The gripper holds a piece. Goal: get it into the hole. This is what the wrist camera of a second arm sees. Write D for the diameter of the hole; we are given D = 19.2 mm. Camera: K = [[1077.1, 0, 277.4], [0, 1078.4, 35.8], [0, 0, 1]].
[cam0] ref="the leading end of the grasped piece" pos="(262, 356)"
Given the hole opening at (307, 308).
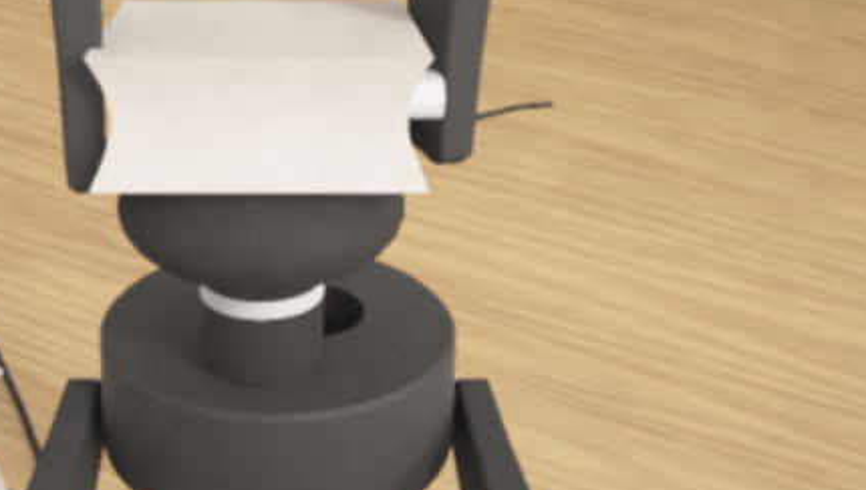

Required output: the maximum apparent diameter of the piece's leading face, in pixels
115

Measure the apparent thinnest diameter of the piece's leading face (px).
59

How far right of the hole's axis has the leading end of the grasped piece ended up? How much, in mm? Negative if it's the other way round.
-7.1

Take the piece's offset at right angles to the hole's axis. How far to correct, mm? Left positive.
-7.1 mm

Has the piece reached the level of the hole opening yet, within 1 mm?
yes

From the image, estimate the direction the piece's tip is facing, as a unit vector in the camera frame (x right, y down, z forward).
[0.00, 0.97, 0.23]

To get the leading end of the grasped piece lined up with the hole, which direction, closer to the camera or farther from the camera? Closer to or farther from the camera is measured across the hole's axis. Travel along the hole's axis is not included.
farther

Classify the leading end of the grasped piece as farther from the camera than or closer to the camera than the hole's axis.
closer

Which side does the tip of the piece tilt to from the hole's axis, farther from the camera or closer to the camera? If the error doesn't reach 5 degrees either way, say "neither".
neither

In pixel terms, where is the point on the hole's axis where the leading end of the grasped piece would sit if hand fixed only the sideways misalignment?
(307, 308)

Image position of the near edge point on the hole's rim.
(308, 337)

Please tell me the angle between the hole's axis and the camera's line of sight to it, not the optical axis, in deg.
63

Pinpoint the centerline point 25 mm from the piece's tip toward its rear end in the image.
(261, 201)

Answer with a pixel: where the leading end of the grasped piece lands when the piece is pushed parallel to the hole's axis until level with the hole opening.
(262, 357)
